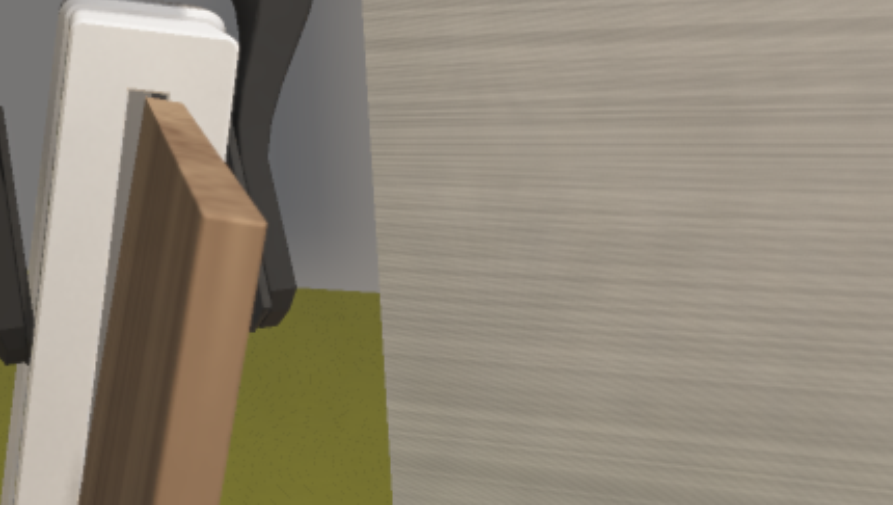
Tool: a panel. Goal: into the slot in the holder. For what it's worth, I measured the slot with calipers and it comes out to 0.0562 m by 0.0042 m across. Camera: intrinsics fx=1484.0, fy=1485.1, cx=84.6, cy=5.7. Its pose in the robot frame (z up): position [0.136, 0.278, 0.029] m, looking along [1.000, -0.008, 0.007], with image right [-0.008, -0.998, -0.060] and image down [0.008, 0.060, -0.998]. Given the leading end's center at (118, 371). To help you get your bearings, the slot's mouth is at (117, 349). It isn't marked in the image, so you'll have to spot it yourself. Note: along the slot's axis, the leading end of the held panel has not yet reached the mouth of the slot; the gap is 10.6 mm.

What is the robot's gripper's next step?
Twist the panel 3° counterclockwise, as seen from its rear end. Shift the panel 1 mm to the far side. Then guide it straight in.
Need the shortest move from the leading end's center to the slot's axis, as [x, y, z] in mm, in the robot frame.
[0.0, -0.1, -0.8]
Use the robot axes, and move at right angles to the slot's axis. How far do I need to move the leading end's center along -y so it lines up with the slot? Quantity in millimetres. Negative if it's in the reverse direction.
0
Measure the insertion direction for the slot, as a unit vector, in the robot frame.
[1.00, 0.00, 0.05]
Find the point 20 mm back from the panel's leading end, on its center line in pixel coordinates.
(126, 436)
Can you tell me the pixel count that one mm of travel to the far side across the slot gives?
9.1
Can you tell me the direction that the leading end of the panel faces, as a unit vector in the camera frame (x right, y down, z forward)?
[-0.01, -0.04, 1.00]
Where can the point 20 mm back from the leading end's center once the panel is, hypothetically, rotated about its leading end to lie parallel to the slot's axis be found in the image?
(126, 436)
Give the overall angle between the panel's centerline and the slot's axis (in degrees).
0
